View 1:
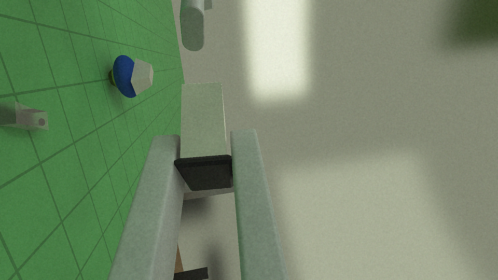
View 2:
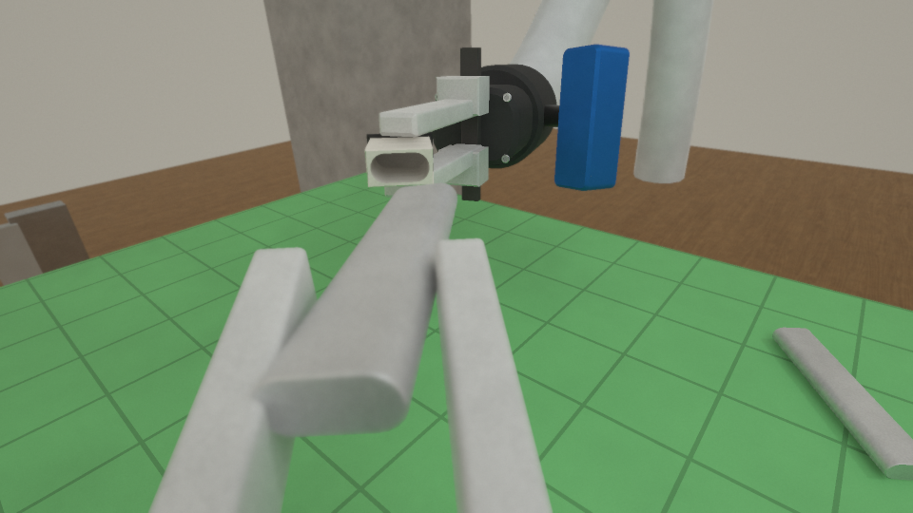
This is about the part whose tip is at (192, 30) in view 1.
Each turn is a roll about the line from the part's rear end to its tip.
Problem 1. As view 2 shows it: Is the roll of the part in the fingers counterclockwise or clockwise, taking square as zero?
Counterclockwise

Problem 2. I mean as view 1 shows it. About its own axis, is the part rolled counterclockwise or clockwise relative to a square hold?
Clockwise

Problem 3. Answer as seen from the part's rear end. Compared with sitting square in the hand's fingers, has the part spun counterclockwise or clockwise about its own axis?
Counterclockwise

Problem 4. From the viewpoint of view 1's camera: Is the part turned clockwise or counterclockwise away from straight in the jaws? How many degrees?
Clockwise, 6.4 degrees
